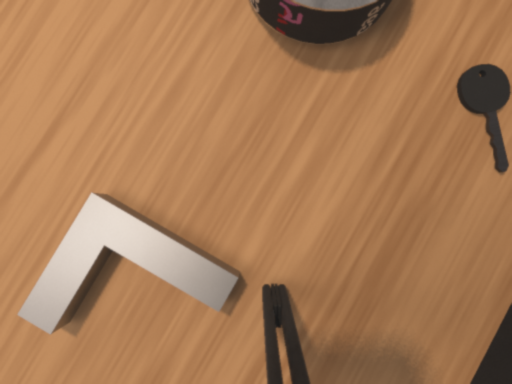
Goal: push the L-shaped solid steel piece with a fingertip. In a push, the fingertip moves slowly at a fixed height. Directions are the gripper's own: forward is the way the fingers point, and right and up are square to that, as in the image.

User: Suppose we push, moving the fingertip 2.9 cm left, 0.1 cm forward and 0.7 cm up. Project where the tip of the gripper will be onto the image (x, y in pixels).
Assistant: (217, 279)

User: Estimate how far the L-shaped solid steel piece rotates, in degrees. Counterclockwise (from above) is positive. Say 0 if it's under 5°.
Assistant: 0
